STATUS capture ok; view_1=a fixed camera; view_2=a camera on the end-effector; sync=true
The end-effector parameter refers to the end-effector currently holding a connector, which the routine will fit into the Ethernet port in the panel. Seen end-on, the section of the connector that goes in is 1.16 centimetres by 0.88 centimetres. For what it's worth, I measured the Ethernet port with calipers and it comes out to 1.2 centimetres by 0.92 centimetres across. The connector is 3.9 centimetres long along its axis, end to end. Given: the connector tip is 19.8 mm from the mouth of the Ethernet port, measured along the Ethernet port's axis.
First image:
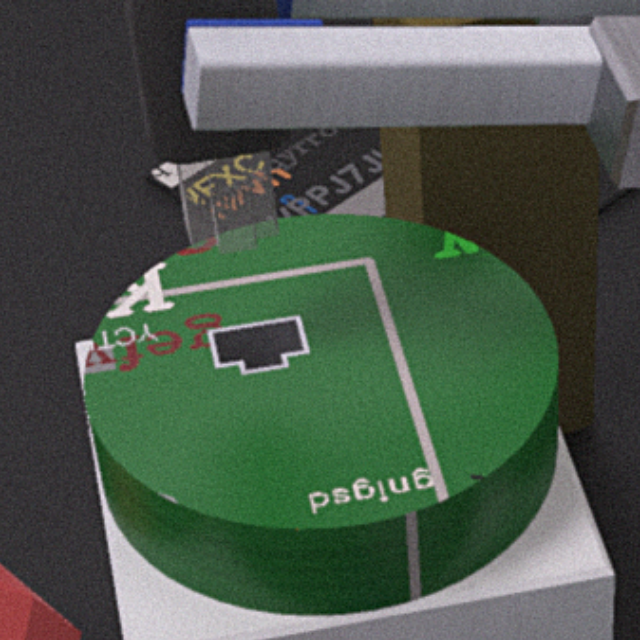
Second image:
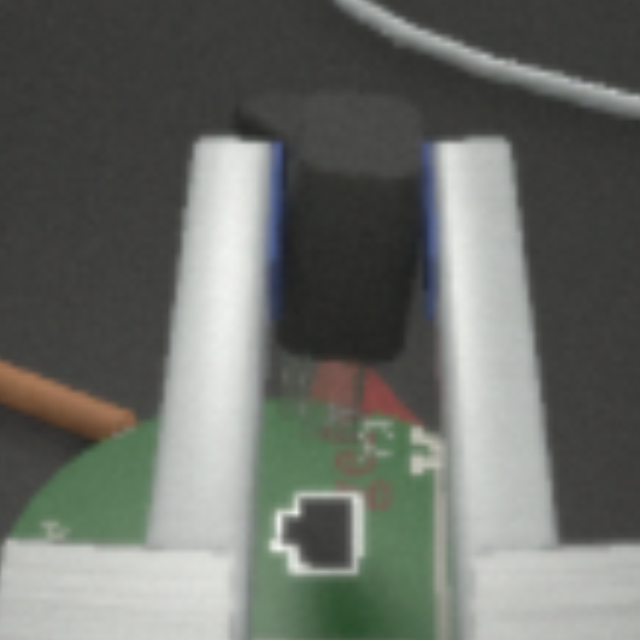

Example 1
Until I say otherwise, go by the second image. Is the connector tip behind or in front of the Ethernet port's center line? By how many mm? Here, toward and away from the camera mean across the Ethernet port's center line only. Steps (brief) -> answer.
The second image: leading end at [327, 410], Ethernet port at [326, 532]
The first image: leading end at [232, 231], Ethernet port at [258, 341]
Let g be the gap along the axis, d the offset away from the second image's camera, and s the offset to the right in the second image
s ≈ 0.2 mm
In the second image it looks 14.5 mm out along the axis: 0.67 g + 0.74 d = 14.5
In the first image it looks -1.6 mm across the axis (right is positive): -0.99 d - 0.12 s = -1.6
Solving: g = 19.9 mm, d = 1.6 mm
Final answer: Behind, 1.6 mm
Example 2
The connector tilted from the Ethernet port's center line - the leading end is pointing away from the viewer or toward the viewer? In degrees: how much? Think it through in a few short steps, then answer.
If it were straight, the connector would be seen about 47° from end-on
It's seen about 47° from end-on
Its upper end leans 47 - 47 = 0°
Final answer: 0°
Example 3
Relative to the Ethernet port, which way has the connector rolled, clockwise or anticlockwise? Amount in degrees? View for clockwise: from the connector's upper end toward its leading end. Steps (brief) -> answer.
Across its leading end, its midline runs from [289, 407] to [365, 413]
Matched to the Ethernet port, that would run from [289, 407] to [365, 414]
So it's rolled about 2° anticlockwise
Final answer: Anticlockwise, 2°
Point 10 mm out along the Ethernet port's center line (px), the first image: [251, 286]
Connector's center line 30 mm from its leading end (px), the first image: [204, 27]
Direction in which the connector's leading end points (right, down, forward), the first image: [0.04, 0.75, 0.66]
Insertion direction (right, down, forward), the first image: [0.02, 0.69, 0.73]
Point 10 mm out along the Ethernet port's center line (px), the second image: [326, 478]
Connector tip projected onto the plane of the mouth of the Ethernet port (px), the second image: [328, 523]
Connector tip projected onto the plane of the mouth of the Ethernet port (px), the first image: [246, 343]
